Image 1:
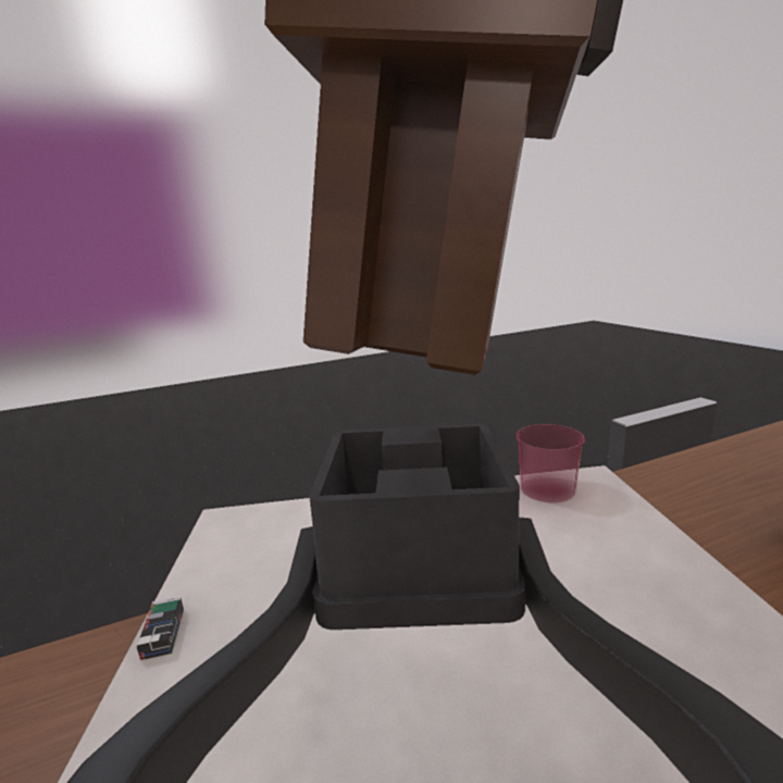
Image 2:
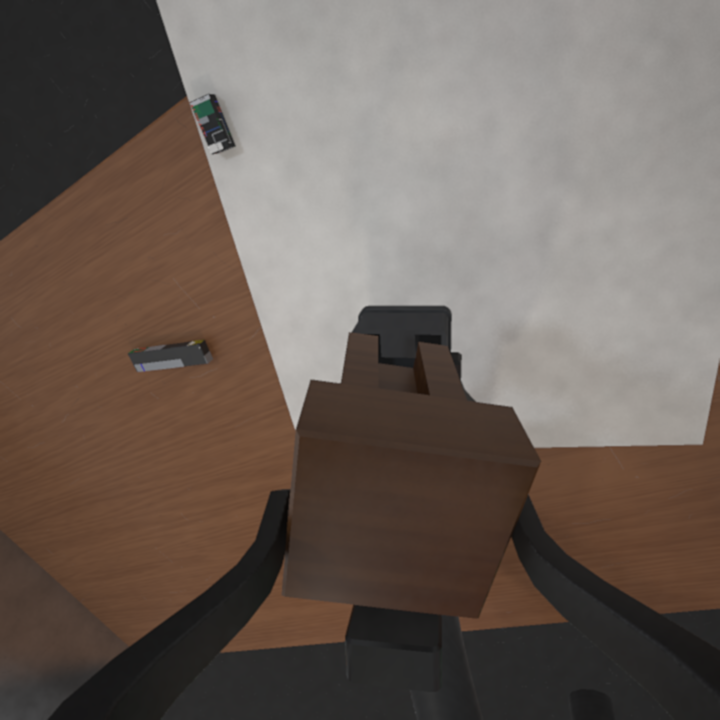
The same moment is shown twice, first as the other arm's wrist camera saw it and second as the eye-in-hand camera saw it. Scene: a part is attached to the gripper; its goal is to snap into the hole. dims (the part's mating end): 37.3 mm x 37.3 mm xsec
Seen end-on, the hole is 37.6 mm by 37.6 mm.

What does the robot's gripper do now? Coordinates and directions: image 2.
Tilt the part's back end 9.7° left and 2.6° away from the camera, pivoting on its tip. Twist it 12.1° counterclockwise, as seen from its back end. Shift the part 2.5 mm right and 8.1 mm away from the camera. Then slide it straight in.
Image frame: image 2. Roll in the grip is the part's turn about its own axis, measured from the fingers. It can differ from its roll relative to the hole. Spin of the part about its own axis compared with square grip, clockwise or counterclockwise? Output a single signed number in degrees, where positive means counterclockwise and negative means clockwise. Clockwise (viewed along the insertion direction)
-12.1
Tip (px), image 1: (406, 349)
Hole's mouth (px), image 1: (412, 455)
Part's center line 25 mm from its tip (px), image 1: (420, 240)
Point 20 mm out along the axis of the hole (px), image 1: (407, 372)
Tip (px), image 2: (390, 381)
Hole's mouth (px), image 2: (398, 373)
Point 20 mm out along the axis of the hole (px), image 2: (392, 395)
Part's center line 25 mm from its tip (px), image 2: (391, 415)
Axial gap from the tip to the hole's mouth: 23.9 mm
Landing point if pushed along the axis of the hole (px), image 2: (398, 356)
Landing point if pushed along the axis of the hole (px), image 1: (411, 442)
